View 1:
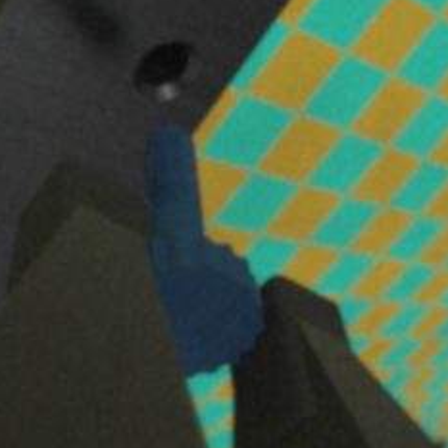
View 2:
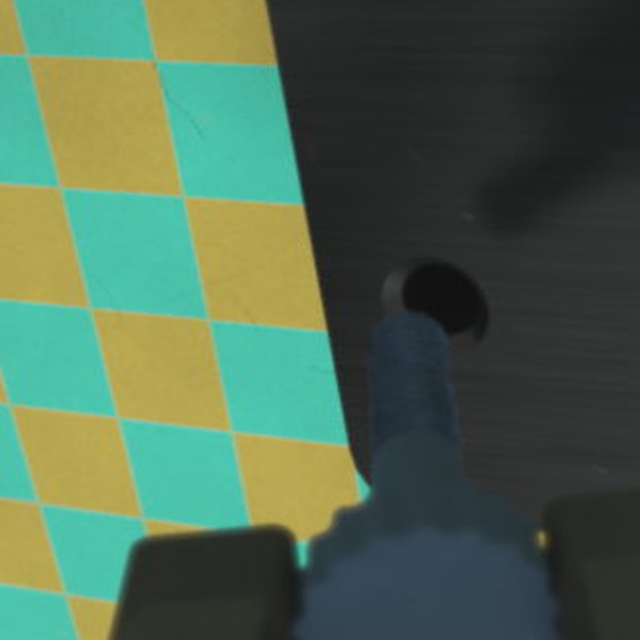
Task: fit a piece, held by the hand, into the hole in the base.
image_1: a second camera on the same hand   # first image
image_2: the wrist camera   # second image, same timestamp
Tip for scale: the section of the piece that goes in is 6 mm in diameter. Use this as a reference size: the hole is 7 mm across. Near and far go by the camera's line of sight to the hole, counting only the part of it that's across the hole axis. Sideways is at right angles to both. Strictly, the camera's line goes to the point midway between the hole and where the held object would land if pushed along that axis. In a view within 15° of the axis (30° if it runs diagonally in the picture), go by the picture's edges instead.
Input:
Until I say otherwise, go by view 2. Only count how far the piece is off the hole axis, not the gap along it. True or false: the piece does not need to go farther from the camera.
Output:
False
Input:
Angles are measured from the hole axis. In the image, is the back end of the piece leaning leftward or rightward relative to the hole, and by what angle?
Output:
Rightward, 18°
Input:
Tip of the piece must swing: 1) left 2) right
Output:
2
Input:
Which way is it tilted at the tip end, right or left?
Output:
left
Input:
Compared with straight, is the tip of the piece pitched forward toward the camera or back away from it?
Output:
The tip is pitched back away from the camera.
